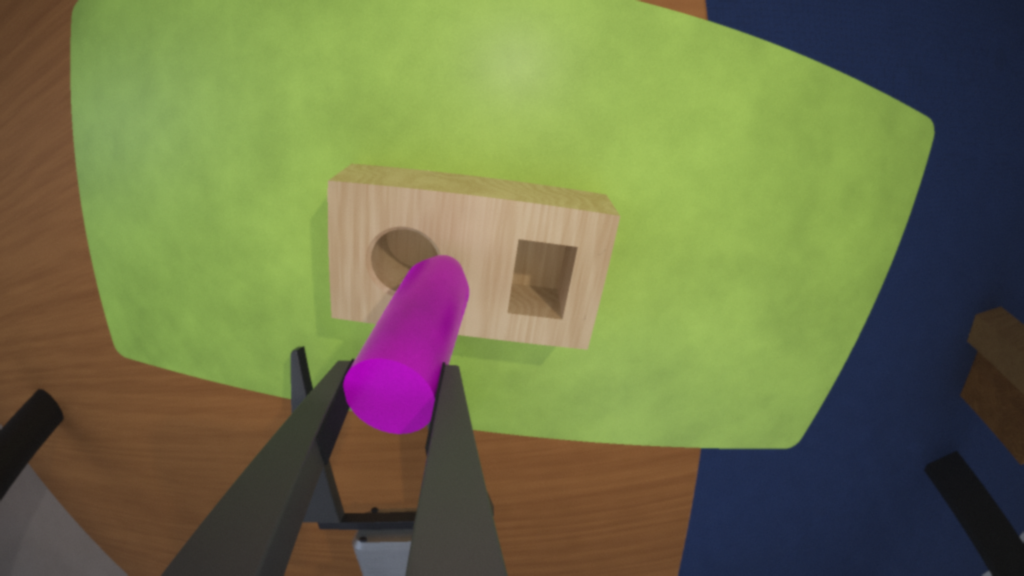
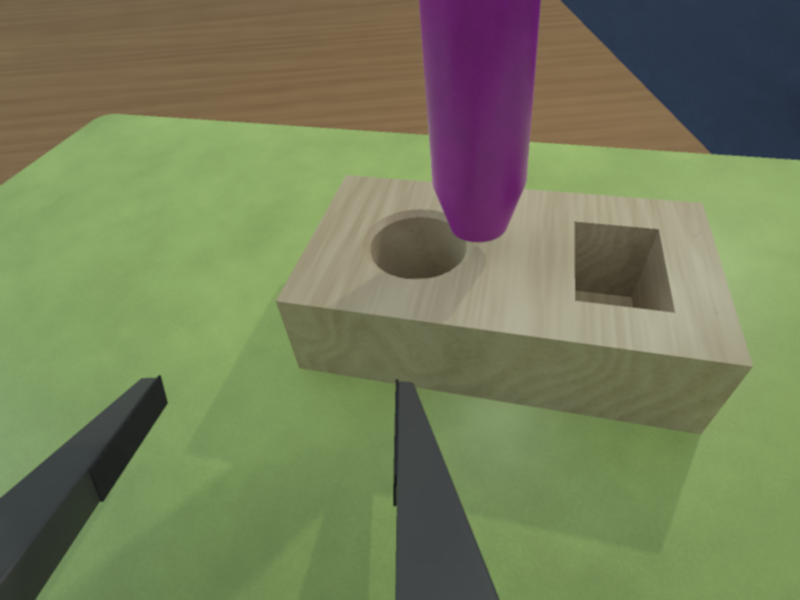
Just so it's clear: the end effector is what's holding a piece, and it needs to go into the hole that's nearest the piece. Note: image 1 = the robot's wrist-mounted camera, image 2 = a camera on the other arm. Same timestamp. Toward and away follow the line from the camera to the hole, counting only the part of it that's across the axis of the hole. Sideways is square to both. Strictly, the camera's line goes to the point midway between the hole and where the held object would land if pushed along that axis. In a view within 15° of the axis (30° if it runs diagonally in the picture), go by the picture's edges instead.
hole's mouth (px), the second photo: (417, 241)
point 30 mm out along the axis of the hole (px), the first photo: (388, 295)
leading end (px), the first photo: (443, 273)
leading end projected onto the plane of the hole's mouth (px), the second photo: (477, 244)
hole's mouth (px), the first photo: (403, 264)
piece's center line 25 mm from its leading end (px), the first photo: (431, 299)
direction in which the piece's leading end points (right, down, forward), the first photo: [0.06, -0.43, 0.90]
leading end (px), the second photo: (478, 225)
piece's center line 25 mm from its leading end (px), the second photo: (478, 152)
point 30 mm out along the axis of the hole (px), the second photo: (414, 161)
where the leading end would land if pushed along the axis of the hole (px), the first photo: (446, 266)
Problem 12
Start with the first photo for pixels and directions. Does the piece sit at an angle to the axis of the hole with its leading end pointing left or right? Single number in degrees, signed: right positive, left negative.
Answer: 3
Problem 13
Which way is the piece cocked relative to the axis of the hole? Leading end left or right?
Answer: right
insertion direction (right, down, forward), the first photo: [0.01, -0.46, 0.89]
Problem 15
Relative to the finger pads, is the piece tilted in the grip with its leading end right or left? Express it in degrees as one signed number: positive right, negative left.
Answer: 3
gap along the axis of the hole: 8.0 mm
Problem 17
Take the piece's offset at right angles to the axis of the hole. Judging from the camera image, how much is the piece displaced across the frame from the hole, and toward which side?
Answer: 18.3 mm toward the right
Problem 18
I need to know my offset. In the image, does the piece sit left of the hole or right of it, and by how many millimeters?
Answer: Right of it, 18.3 mm
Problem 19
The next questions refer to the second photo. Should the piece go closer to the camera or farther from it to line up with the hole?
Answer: Farther
